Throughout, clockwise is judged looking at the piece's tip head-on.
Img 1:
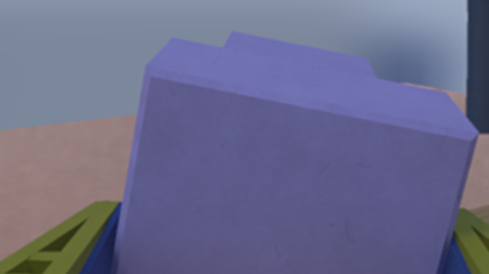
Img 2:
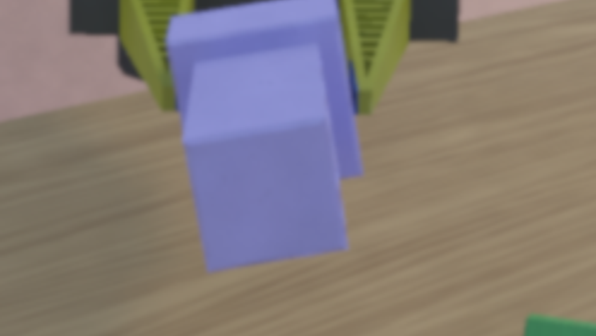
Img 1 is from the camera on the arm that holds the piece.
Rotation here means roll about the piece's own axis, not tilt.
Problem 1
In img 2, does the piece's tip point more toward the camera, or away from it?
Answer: Toward

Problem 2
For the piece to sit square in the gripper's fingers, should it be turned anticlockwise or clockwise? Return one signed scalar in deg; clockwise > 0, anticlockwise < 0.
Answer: 11

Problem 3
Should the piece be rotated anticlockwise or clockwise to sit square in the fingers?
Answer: Clockwise
